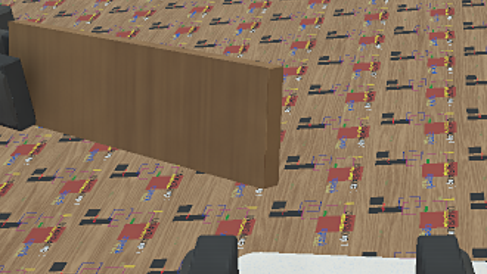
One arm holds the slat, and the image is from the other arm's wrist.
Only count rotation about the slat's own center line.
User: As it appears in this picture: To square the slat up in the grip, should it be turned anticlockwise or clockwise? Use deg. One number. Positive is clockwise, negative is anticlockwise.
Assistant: -16
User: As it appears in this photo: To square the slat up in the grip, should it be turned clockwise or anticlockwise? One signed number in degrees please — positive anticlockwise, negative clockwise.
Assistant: +16
